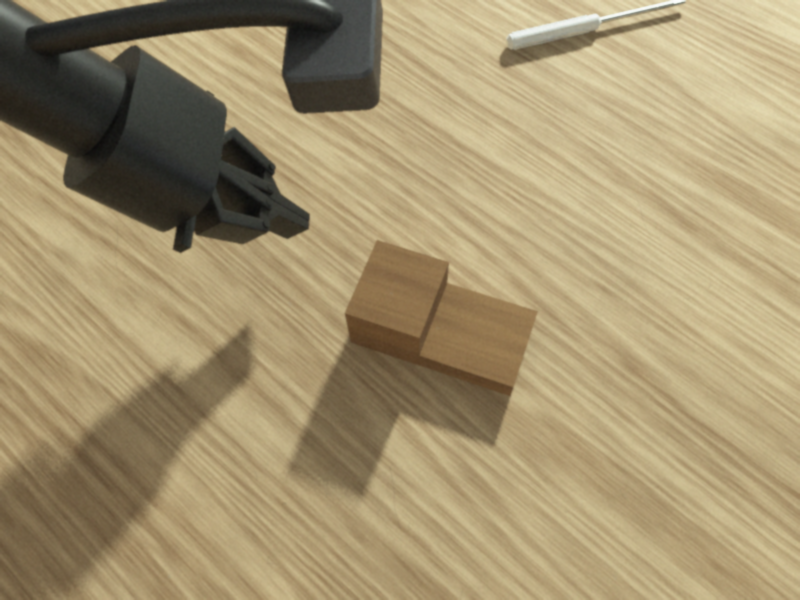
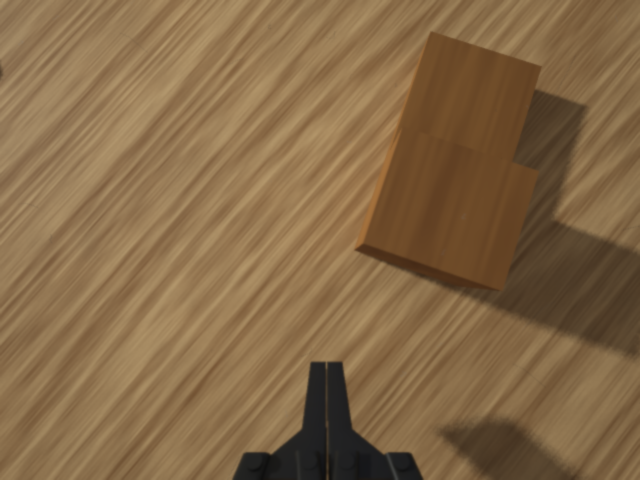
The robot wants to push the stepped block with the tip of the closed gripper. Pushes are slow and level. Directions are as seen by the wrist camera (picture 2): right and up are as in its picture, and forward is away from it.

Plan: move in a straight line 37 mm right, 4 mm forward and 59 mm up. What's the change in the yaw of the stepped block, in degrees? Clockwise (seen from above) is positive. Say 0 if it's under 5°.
0

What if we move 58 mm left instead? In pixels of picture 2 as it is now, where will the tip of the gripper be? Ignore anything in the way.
(171, 379)
